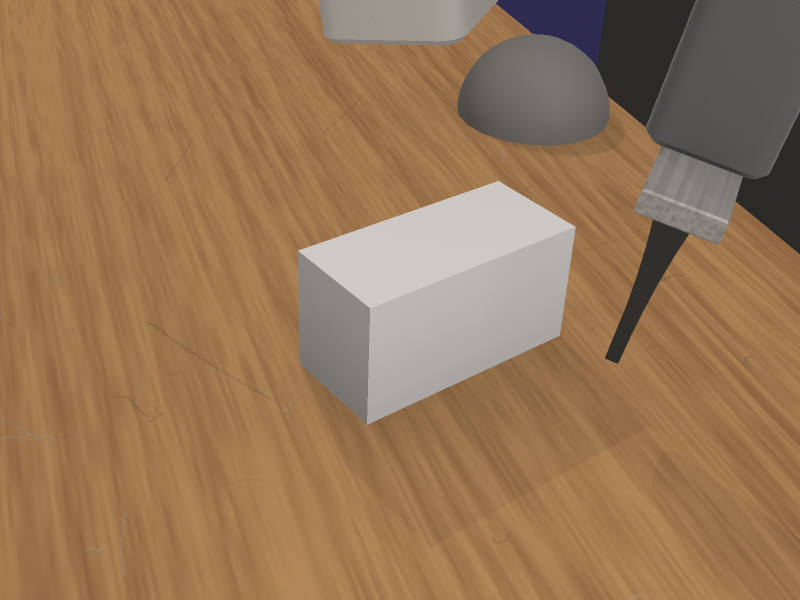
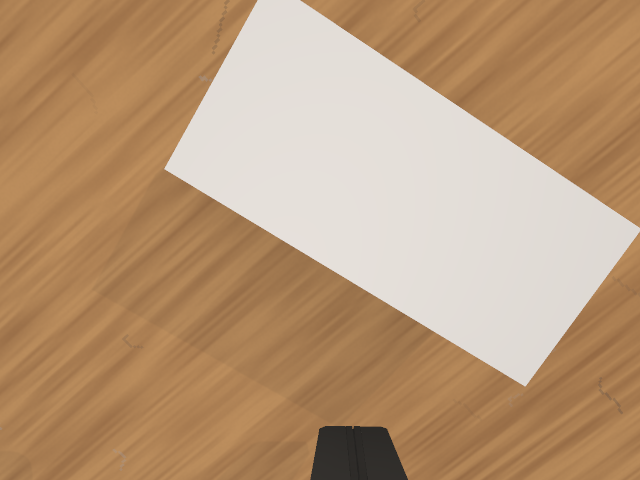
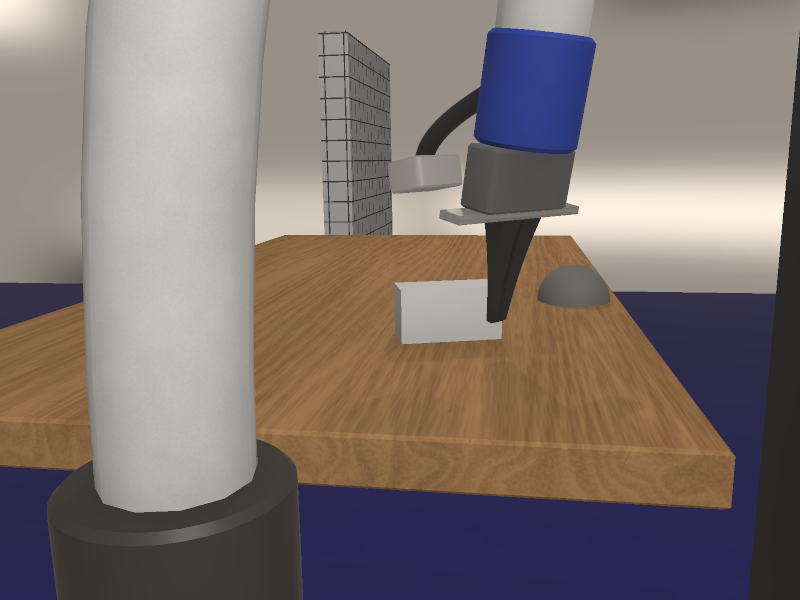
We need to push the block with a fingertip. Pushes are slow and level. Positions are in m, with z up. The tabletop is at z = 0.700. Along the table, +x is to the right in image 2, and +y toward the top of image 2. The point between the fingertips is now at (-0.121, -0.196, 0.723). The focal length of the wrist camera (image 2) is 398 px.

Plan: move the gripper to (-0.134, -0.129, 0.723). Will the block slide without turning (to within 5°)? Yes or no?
No

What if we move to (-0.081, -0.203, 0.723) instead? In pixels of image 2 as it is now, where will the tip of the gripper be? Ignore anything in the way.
(512, 456)

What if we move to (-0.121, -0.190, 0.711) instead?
(348, 385)

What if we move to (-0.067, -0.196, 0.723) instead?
(568, 429)

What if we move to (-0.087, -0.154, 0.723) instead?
(501, 264)
